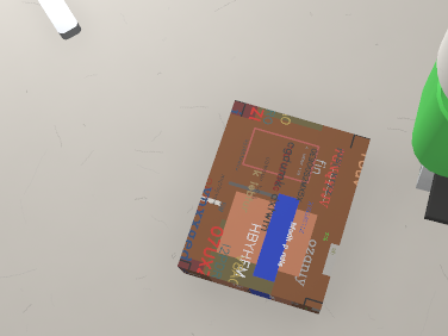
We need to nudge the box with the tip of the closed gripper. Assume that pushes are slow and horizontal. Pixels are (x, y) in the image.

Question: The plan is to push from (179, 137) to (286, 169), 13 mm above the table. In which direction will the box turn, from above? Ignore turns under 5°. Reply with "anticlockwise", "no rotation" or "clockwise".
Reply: clockwise

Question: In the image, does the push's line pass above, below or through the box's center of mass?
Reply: Above it

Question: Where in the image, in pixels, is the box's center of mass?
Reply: (276, 206)

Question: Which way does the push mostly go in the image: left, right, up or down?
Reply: right
